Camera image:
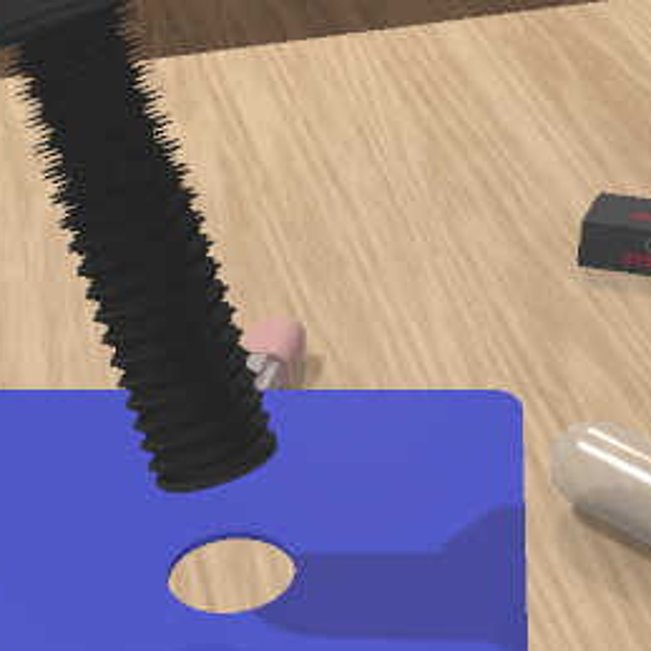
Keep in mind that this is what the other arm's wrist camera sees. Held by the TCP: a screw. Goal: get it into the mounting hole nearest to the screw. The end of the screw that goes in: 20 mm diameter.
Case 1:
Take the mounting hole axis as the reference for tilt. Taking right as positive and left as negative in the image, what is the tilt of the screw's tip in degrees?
11°

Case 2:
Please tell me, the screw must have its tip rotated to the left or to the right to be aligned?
To the left.

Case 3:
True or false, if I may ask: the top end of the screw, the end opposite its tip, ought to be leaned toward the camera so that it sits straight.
True
